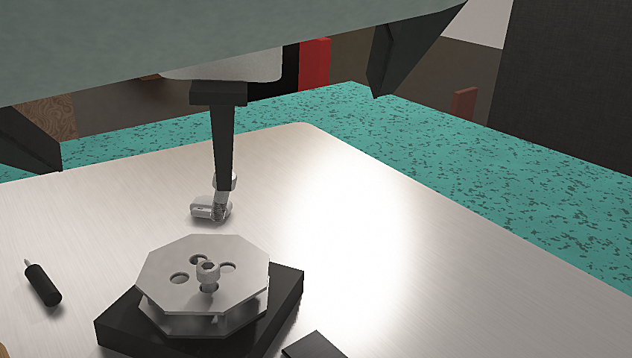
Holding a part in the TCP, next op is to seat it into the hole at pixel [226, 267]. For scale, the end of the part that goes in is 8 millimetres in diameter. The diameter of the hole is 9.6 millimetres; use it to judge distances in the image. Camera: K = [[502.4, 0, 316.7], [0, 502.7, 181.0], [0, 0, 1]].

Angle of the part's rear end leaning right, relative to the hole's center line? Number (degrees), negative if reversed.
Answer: +11

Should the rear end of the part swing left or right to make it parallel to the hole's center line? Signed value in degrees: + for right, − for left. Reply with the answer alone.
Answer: -11

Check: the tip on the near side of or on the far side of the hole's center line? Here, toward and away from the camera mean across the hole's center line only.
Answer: far side

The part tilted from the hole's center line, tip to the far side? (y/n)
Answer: yes

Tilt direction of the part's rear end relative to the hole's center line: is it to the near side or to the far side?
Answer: near side
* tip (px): (216, 217)
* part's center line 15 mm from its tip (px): (221, 196)
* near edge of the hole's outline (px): (226, 272)
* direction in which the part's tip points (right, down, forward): [-0.26, 0.80, 0.53]
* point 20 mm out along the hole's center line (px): (225, 238)
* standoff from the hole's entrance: 27 mm
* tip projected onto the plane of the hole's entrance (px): (218, 257)
